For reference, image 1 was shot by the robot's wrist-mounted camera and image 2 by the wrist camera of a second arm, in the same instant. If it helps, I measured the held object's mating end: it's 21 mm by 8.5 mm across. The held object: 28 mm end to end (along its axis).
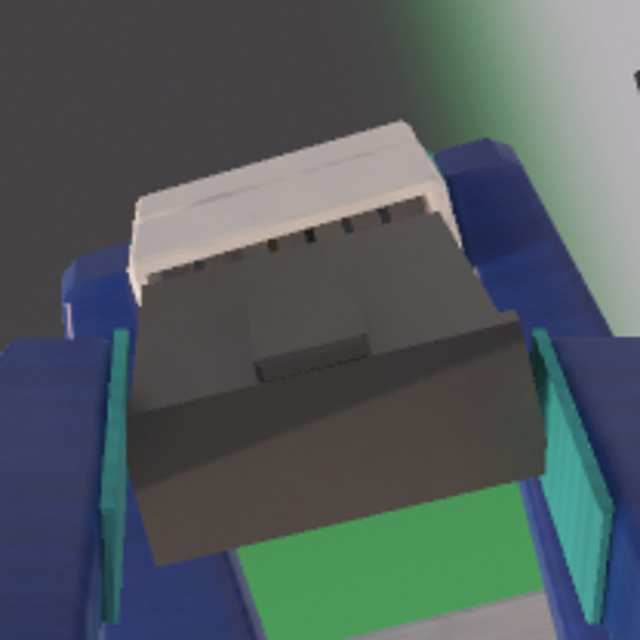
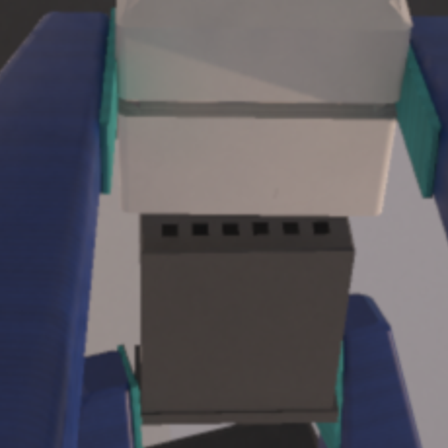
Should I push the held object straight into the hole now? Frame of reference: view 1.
Not yet. Turn the held object 2° counterclockwise, as seen from its tail end. Shift the held object 1.2 mm to the far side. Then push it straight in.

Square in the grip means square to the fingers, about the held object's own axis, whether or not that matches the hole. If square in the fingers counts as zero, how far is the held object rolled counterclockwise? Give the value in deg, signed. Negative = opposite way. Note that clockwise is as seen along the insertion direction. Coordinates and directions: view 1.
14

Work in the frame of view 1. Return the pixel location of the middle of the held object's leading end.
[304, 304]

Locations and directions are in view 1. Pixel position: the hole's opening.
[303, 291]

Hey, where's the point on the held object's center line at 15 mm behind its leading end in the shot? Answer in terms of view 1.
[318, 371]

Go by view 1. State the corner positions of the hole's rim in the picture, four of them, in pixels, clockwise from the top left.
[145, 274], [430, 192], [461, 307], [181, 386]

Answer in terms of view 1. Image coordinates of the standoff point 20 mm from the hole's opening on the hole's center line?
[322, 375]

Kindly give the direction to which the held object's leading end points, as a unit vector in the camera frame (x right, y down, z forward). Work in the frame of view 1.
[0.01, -0.24, 0.97]

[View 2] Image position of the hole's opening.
[247, 171]

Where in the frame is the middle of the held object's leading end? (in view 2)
[244, 217]

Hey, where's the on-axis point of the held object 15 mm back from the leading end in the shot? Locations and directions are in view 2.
[238, 313]

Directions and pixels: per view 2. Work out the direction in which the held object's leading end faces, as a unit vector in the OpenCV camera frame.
[0.00, -0.82, -0.57]

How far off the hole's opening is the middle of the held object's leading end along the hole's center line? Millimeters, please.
7.6 mm

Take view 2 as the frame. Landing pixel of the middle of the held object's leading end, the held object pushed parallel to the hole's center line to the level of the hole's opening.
[247, 162]

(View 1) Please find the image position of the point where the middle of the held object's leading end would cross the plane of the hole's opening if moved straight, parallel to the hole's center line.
[298, 276]
